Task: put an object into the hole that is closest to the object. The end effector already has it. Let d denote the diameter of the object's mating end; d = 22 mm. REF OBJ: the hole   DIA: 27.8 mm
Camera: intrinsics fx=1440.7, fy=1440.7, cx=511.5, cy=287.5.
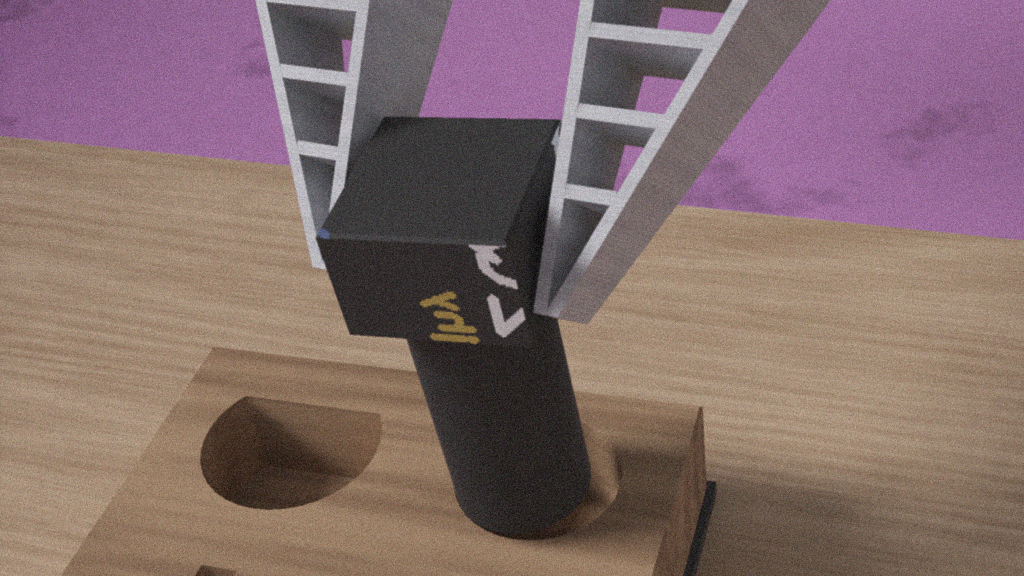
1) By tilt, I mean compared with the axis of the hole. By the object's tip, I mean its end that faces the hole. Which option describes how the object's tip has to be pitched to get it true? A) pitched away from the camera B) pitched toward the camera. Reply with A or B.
B
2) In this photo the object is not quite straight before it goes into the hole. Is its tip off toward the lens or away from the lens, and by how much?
Away from the lens, 2°
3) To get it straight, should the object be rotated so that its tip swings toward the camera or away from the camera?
Toward the camera
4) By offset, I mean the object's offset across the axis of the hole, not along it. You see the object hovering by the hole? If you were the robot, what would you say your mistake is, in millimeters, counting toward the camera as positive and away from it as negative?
+4 mm
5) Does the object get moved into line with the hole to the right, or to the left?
right
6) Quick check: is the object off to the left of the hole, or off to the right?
It's off to the left.
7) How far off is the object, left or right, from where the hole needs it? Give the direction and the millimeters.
2 mm left
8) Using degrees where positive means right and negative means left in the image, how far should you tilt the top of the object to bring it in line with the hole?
4°
